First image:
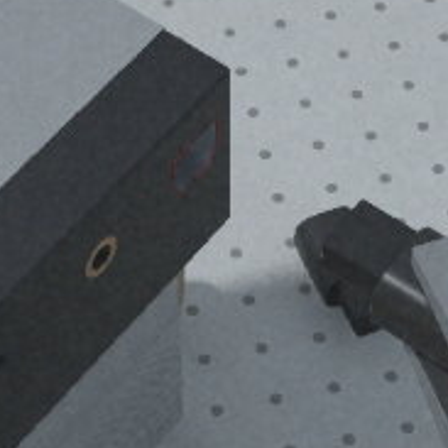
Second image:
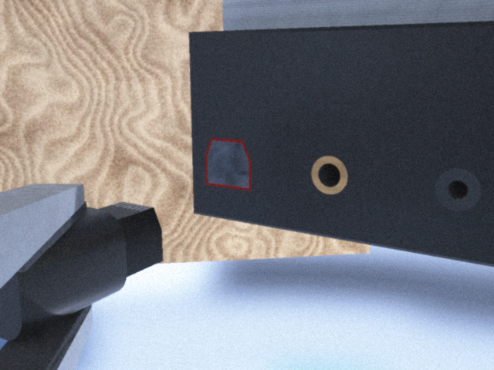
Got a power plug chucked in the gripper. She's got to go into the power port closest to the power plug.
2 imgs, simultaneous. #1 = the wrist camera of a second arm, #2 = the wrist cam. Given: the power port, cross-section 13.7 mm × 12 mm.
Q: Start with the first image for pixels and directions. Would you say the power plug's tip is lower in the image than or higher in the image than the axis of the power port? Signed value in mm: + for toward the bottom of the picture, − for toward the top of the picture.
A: -2.0
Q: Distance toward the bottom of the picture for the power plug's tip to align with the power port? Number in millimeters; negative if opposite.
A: 2.0
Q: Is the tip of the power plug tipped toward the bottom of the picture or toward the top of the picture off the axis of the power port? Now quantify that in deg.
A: 0.0°
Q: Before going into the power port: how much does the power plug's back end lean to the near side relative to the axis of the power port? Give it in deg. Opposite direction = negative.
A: 0.0
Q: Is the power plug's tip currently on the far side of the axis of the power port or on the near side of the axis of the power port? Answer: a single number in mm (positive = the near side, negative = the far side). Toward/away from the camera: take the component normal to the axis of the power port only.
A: 8.5
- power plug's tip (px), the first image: (339,237)
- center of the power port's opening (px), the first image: (194,160)
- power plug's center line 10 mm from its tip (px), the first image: (383,263)
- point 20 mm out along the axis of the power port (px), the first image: (274,208)
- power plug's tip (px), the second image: (139,229)
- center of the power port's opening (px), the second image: (227,163)
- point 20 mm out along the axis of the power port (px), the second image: (180,176)
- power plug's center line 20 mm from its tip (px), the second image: (65,257)
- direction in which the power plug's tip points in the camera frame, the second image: [0.54, -0.19, 0.82]
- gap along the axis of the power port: 37.3 mm
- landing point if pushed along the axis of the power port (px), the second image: (235,194)
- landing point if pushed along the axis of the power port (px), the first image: (186,142)
